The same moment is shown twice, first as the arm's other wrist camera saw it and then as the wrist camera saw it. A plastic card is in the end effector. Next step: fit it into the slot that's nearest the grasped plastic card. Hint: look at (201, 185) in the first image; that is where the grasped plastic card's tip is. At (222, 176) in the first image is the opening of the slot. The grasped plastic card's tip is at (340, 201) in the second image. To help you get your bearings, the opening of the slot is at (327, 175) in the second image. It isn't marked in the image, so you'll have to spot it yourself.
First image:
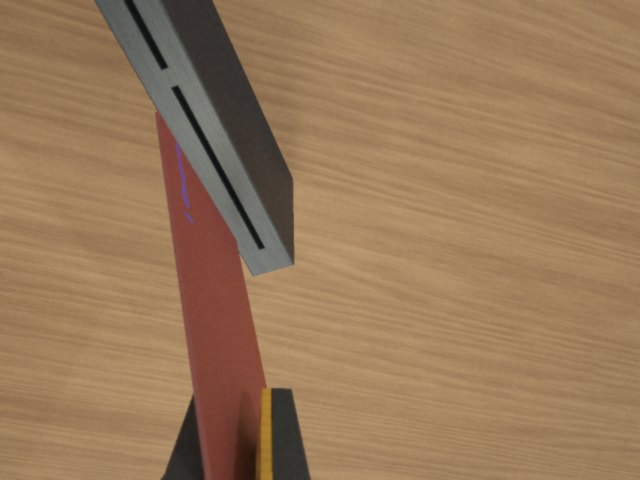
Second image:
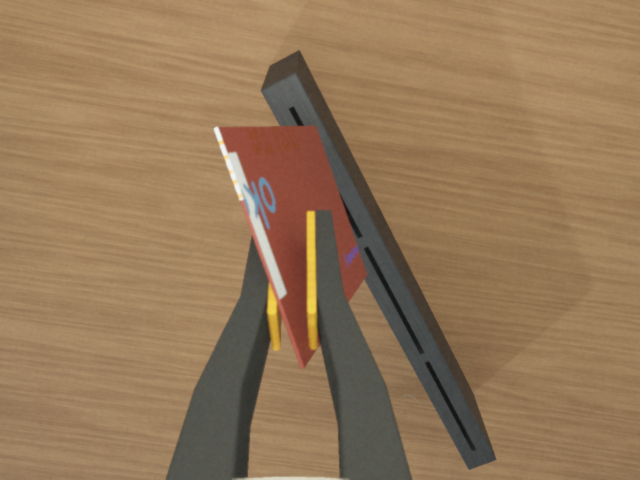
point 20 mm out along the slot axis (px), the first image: (216, 222)
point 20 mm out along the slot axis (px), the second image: (328, 196)
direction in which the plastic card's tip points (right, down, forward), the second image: [0.23, -0.18, 0.96]
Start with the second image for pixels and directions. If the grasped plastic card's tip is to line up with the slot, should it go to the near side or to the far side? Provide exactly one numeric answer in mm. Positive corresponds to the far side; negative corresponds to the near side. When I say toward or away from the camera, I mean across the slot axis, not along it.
-5.3
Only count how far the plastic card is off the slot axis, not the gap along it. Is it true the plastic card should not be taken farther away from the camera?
Yes
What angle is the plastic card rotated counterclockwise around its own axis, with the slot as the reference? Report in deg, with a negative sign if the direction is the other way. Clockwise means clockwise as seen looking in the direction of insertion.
-5
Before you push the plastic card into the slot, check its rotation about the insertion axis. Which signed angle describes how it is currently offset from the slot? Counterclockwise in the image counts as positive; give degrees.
-5°
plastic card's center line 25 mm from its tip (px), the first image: (216, 269)
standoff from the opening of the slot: 12.1 mm
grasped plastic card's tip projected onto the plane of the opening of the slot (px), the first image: (206, 158)
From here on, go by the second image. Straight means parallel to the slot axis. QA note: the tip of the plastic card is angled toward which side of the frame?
Right
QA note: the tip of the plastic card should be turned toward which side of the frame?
Left
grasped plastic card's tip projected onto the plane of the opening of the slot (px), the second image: (339, 188)
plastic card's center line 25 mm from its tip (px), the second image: (324, 211)
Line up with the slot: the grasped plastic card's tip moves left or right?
left
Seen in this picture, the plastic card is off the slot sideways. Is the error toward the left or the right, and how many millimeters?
Toward the right, 4.0 mm
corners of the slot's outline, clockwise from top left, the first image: (171, 88), (178, 86), (265, 247), (258, 249)
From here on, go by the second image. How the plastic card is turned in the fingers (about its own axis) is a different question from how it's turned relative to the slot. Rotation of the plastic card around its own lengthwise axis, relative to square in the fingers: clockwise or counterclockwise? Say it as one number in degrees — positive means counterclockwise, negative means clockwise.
19
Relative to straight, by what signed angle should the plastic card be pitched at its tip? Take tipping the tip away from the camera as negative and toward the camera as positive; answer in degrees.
+16°
